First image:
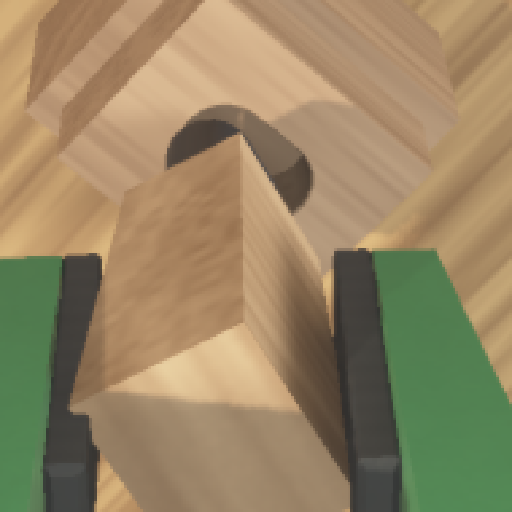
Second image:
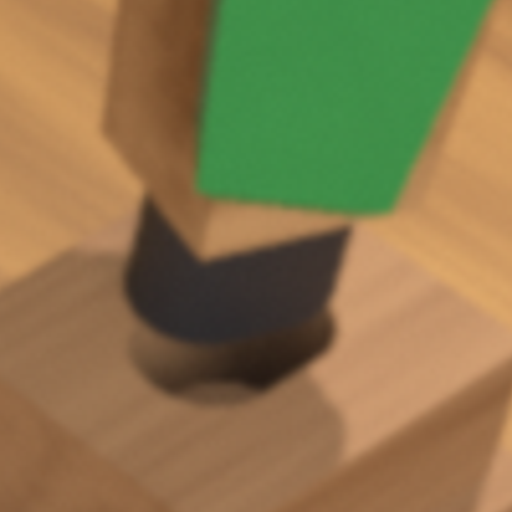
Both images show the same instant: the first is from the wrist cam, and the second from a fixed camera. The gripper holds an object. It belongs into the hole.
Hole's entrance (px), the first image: (245, 164)
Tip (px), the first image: (223, 177)
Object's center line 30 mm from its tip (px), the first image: (218, 400)
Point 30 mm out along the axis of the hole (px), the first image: (256, 382)
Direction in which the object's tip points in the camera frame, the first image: [0.01, -0.51, 0.86]
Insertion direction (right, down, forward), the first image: [-0.02, -0.51, 0.86]
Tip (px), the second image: (227, 293)
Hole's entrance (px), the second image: (232, 335)
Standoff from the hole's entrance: 1.1 mm
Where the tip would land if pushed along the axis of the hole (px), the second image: (222, 310)
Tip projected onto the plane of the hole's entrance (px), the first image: (223, 170)

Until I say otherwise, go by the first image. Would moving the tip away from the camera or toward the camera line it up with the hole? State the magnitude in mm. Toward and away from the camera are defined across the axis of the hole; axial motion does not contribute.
Toward, 0.4 mm

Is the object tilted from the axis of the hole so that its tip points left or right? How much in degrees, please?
Right, 1°

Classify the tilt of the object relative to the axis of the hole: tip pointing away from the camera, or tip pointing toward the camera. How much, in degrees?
0°

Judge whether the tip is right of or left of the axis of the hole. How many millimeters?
Left, 1.6 mm

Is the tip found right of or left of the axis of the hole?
Left

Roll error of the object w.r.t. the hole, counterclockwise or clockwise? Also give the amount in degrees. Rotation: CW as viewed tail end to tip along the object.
Clockwise, 19°

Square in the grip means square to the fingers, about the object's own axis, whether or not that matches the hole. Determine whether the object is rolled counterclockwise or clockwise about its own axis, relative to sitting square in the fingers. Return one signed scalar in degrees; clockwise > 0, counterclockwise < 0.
-29

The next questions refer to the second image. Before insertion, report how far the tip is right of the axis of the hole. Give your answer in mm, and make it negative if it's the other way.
-0.7
